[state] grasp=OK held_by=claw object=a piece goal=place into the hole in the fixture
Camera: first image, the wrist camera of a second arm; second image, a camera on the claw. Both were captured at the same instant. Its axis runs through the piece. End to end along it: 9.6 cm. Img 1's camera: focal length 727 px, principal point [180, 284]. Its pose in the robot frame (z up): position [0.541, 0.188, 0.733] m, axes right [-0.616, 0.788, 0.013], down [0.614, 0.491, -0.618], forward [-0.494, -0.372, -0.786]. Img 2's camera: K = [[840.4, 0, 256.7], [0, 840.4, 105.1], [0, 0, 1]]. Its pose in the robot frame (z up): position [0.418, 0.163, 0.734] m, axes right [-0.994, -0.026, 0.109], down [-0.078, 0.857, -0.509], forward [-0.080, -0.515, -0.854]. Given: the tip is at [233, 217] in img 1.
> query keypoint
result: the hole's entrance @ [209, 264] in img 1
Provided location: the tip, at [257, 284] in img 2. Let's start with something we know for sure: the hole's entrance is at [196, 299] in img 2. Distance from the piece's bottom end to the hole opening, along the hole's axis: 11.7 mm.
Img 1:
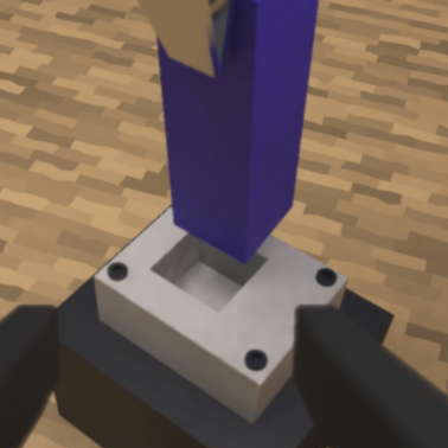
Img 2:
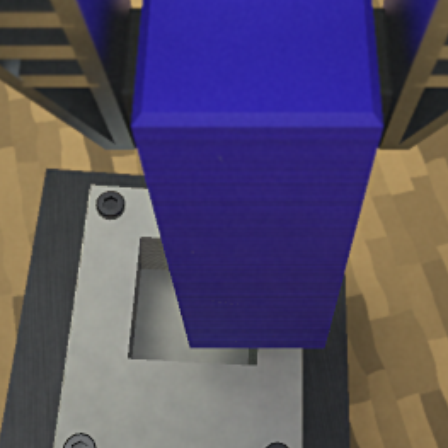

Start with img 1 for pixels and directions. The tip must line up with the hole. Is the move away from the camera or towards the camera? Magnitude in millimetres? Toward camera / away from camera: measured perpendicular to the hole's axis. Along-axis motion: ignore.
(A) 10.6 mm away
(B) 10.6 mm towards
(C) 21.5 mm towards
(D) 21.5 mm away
B
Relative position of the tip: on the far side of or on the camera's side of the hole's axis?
far side
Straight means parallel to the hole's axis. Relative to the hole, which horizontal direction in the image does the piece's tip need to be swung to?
Left
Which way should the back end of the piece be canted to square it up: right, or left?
It should be canted right.
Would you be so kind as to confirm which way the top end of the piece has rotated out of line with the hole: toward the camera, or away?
Toward
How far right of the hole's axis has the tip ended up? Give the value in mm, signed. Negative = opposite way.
6.4
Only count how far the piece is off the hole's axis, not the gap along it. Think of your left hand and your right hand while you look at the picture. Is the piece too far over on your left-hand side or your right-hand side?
It's too far over on the right-hand side.
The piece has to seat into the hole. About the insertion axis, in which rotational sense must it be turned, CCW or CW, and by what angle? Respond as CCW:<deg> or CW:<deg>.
CW:2
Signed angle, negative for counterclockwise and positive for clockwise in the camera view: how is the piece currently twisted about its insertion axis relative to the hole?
-2°
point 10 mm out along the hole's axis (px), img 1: [210, 244]
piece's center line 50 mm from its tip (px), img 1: [235, 101]
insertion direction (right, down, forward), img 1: [-0.01, 0.62, 0.79]
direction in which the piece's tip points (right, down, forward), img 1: [0.05, 0.54, 0.84]
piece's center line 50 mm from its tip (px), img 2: [257, 185]
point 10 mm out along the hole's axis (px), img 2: [199, 284]
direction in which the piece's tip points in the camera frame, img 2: [0.00, 0.51, 0.86]
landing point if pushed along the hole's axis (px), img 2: [251, 301]
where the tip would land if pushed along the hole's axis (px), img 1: [230, 241]
